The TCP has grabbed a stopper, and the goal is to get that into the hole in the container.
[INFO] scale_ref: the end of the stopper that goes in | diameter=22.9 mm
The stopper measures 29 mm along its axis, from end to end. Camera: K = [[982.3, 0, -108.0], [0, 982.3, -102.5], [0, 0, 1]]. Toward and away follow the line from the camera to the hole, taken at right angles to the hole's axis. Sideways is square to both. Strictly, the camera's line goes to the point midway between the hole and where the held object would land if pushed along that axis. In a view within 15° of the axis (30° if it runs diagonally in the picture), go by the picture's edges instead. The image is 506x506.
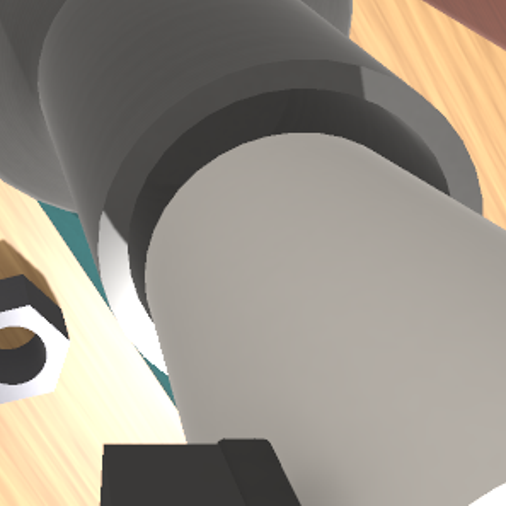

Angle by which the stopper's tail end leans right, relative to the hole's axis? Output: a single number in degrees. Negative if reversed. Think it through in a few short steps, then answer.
Leading end at (286, 265)
10 mm back along its center line: (365, 368)
If it were straight, that would be at (356, 368)
The difference has a component of 7.8 px right
At about 17.92 px/mm, that's 7.8 / 17.92 = 0.4 mm
Its tail end leans asin(0.4 / 10) = 2° that way, so its leading end points left
Final answer: 2
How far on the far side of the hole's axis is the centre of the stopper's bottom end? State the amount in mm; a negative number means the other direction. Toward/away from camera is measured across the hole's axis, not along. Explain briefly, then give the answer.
Leading end at (286, 265), hole at (290, 239)
Gap along the axis ≈ 5.2 mm
Pushed straight in, it lands at (258, 223)
Its miss has a component of 30.6 px to the near side
Scale that way ≈ 12.5 px/mm
Offset = 30.6 / 12.5 = 2.4 mm
Final answer: -2.4
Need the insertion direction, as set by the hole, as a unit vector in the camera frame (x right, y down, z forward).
[0.00, -0.22, 0.98]
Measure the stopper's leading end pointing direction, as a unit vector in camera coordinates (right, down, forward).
[-0.05, -0.21, 0.98]
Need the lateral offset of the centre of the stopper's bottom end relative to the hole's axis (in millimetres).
2.7
